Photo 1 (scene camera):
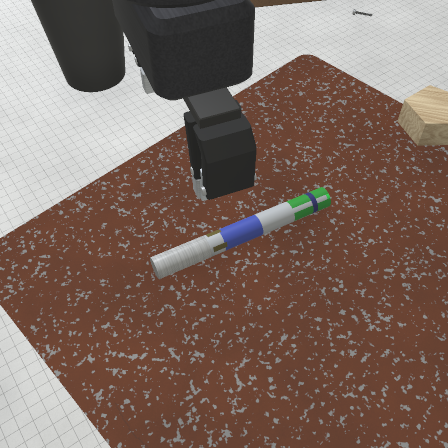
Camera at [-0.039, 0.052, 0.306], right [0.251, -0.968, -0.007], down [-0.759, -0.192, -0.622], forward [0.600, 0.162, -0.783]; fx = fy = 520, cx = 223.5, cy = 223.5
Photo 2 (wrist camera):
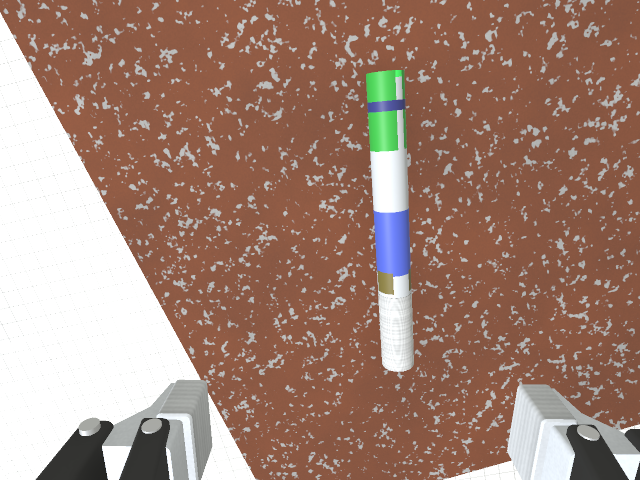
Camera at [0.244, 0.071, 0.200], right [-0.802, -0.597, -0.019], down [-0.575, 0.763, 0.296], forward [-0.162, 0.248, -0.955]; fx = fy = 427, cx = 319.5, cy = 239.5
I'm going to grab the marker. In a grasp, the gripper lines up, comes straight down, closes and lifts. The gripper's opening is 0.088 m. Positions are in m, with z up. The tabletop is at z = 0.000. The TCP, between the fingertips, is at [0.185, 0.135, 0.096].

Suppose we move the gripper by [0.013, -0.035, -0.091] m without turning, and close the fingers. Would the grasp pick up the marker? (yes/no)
yes

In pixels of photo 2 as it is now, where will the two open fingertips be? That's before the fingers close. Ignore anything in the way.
[277, 219] and [464, 220]

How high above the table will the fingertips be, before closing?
0.005 m

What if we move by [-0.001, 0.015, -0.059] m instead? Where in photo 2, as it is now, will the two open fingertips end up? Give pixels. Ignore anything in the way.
[229, 346] and [432, 348]

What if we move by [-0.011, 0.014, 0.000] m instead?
[216, 462] and [505, 467]

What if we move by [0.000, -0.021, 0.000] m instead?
[250, 364] and [565, 368]

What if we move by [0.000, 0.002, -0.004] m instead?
[210, 409] and [502, 413]

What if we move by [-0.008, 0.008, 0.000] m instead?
[218, 443] and [512, 448]

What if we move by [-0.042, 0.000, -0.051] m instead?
[325, 382] and [534, 385]
